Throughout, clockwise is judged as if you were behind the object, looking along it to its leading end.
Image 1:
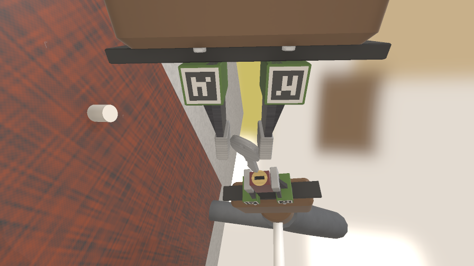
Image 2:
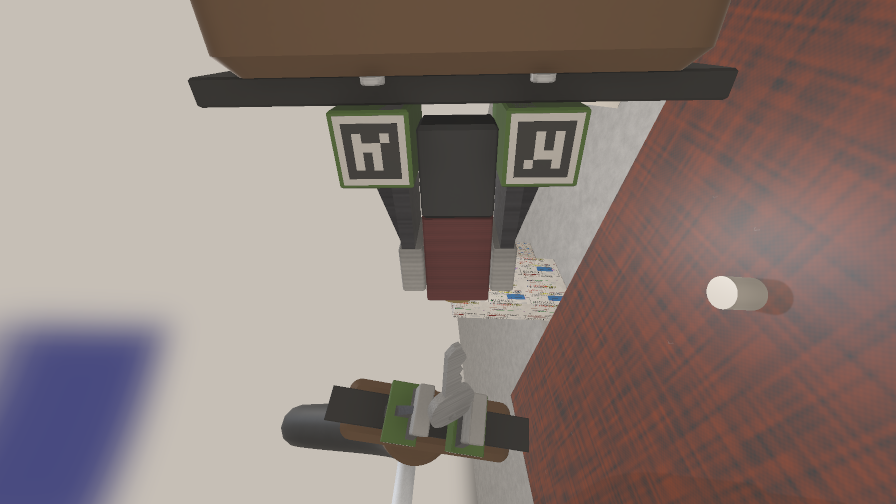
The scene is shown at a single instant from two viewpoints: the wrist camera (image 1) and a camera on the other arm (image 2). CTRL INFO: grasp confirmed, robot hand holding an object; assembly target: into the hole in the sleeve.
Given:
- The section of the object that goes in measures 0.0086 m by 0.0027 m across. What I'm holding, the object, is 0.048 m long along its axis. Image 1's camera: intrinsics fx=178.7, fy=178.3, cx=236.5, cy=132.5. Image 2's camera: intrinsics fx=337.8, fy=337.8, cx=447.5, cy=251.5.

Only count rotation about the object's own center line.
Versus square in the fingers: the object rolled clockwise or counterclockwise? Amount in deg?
clockwise, 32°

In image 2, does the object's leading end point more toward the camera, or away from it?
toward
